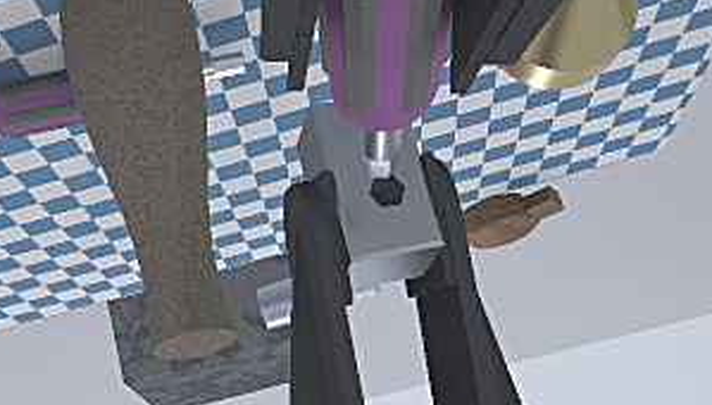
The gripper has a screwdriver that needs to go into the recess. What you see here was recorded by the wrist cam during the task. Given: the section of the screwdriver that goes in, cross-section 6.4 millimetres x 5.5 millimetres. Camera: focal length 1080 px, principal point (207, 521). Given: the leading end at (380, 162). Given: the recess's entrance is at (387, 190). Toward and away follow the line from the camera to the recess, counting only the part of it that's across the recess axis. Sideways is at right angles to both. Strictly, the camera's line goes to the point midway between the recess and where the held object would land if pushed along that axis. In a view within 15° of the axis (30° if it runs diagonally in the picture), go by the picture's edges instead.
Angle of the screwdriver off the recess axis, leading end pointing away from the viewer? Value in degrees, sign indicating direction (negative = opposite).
15
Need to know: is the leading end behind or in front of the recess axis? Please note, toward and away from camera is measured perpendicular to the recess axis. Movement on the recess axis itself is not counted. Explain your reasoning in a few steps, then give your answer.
Leading end at (380, 162), recess at (387, 190)
Gap along the axis ≈ 12.2 mm
Pushed straight in, it lands at (364, 194)
Its miss has a component of 13.9 px toward the viewer
Scale that way ≈ 4.96 px/mm
Offset = 13.9 / 4.96 = 2.8 mm
So: in front
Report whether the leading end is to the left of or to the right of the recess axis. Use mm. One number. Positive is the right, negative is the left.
-3.5
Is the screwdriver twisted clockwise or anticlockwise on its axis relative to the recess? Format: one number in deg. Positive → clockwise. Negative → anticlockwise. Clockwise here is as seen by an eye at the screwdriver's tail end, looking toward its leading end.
19
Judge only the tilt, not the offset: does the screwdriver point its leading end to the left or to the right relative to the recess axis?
right
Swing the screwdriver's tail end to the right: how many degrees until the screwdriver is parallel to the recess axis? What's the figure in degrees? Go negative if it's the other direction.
7
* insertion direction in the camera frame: [-0.09, 0.16, 0.98]
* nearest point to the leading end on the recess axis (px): (405, 158)
